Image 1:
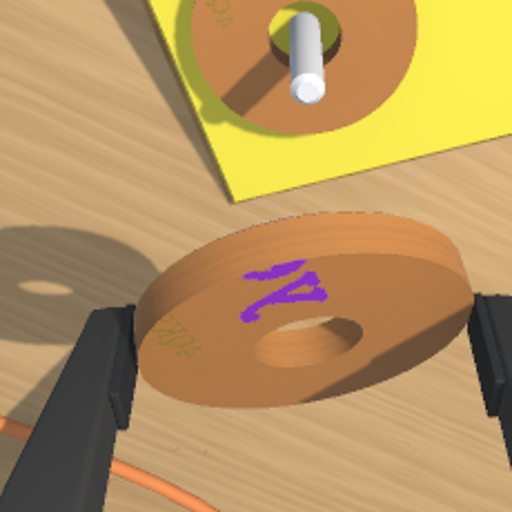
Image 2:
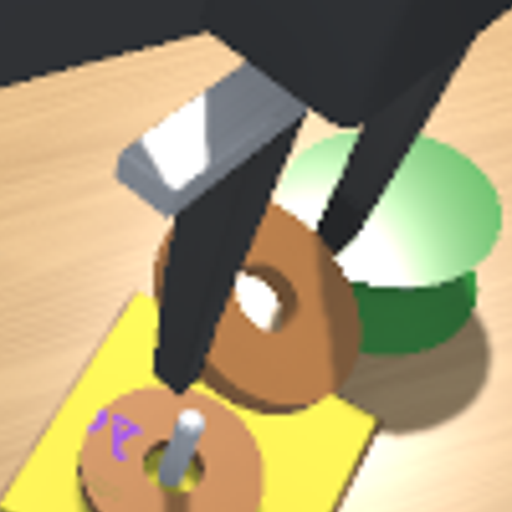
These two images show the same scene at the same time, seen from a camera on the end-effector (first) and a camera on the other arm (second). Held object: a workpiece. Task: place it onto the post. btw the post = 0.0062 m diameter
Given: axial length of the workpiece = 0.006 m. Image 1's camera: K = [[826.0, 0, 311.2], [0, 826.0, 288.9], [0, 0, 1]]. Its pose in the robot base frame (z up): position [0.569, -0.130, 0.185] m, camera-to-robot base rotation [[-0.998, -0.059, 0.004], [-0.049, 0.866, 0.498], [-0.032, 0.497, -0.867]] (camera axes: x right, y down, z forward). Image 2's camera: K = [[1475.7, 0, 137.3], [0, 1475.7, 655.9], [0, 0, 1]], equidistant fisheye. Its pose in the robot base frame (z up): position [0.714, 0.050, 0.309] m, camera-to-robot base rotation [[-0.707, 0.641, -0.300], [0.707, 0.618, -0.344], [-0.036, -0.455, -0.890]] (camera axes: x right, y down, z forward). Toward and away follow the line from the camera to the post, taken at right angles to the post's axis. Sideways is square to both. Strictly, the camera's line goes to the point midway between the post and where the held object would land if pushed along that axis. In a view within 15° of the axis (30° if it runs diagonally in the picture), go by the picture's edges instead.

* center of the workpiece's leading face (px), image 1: (300,305)
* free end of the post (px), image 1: (307,92)
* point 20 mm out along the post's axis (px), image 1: (311,154)
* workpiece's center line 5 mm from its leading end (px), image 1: (307,338)
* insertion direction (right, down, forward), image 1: [-0.03, -0.67, 0.74]
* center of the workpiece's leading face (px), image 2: (251,308)
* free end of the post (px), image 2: (192,420)
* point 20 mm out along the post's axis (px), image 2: (211,373)
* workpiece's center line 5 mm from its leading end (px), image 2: (266,298)
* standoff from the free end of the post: 51.3 mm
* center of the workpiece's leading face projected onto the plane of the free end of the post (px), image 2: (198,436)
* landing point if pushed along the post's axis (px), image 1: (295,111)

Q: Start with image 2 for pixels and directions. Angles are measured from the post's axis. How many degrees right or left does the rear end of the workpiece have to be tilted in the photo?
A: 21° left.

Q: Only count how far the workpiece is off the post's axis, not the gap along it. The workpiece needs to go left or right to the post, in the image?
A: Left

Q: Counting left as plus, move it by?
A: 2.6 mm

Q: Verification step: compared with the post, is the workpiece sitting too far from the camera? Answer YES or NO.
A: NO

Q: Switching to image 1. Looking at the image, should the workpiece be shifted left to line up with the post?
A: No

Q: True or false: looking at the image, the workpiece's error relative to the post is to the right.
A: False

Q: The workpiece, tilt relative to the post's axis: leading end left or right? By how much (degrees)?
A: 9° left

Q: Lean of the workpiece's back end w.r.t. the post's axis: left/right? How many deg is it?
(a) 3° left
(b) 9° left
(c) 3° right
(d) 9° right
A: d
